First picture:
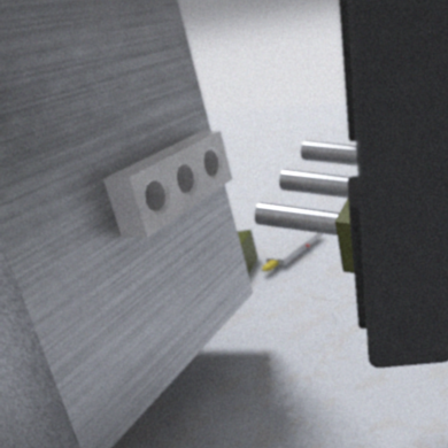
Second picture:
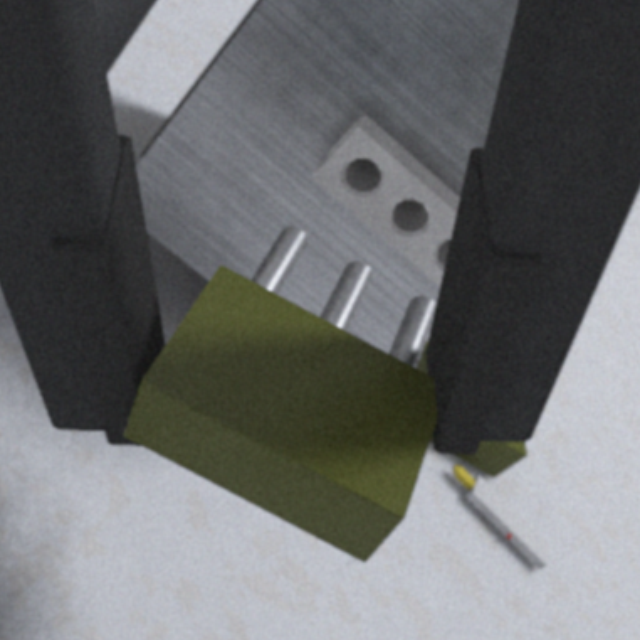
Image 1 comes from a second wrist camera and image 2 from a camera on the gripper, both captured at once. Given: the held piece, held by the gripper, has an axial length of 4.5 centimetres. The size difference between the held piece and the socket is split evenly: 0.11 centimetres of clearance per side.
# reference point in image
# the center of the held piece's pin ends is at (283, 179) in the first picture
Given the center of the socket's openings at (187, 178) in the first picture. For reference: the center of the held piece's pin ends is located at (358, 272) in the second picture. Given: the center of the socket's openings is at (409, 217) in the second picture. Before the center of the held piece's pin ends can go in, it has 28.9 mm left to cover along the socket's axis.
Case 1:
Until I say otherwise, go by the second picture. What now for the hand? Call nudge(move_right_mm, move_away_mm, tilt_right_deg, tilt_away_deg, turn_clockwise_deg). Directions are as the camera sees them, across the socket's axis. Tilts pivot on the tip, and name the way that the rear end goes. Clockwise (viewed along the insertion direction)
nudge(6.0, 3.1, 6, -8, 16)
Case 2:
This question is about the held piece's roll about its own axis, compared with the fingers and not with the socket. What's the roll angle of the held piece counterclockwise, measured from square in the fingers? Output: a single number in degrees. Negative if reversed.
-19
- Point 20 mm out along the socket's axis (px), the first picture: (261, 172)
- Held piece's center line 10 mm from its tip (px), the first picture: (326, 184)
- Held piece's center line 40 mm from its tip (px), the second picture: (270, 450)
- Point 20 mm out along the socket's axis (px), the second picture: (396, 270)
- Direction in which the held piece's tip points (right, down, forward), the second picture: [0.32, -0.64, 0.70]
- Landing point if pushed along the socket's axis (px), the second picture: (382, 195)
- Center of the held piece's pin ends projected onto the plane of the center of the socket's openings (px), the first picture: (171, 188)
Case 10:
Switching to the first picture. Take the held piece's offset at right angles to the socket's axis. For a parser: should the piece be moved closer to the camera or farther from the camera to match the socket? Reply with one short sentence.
It should be moved farther from the camera.
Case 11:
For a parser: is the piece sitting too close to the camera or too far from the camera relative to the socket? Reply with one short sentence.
It is too close to the camera.
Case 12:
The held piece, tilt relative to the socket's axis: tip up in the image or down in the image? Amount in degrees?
Up, 10°
